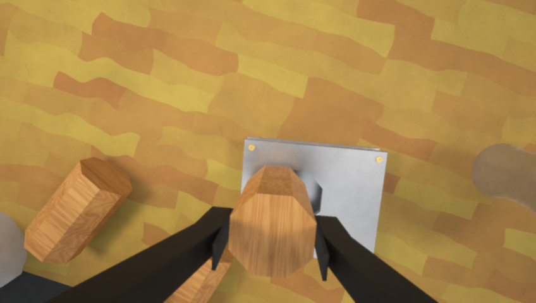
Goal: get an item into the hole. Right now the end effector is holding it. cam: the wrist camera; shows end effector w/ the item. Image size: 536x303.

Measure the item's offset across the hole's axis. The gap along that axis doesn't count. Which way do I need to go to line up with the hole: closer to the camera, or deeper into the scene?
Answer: Deeper into the scene.
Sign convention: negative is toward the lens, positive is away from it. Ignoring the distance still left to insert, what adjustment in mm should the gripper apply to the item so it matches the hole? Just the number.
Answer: 5.3
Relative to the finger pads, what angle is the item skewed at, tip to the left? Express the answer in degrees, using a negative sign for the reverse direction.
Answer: 0
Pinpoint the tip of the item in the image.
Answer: (275, 193)
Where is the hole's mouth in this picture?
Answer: (293, 197)
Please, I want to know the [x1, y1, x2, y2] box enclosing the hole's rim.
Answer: [265, 169, 322, 224]
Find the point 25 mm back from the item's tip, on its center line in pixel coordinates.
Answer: (274, 204)
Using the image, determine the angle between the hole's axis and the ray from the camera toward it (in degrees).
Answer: 17 degrees
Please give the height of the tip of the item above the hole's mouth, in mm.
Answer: 7.9 mm
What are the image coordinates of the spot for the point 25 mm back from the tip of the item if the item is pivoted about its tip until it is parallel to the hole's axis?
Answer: (274, 204)
